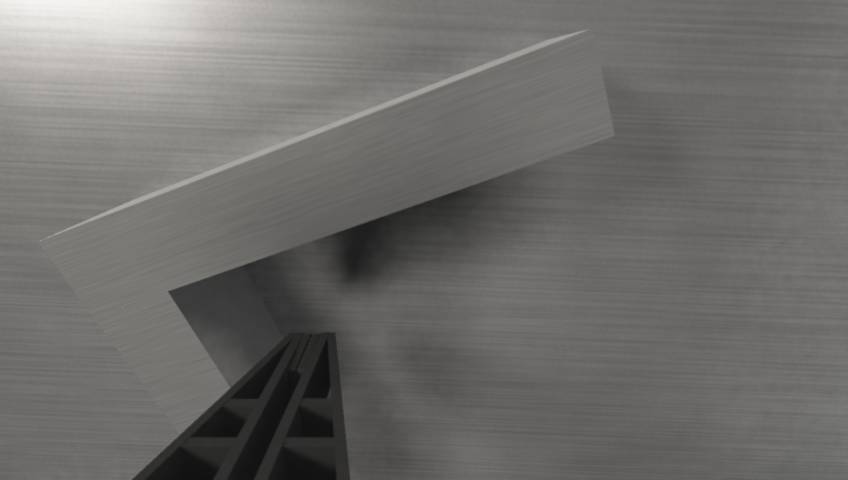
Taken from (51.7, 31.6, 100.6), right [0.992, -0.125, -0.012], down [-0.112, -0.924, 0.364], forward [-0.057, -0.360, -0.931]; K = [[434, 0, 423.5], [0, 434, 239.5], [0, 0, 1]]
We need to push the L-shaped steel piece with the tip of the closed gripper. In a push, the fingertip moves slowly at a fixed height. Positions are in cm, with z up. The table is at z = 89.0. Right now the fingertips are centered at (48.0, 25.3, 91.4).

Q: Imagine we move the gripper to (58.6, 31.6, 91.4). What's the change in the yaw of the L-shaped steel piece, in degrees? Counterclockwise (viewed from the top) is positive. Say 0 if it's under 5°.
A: 0

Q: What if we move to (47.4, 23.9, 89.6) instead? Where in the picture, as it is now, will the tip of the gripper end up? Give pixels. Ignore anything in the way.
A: (320, 361)

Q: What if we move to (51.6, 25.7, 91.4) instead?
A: (454, 327)
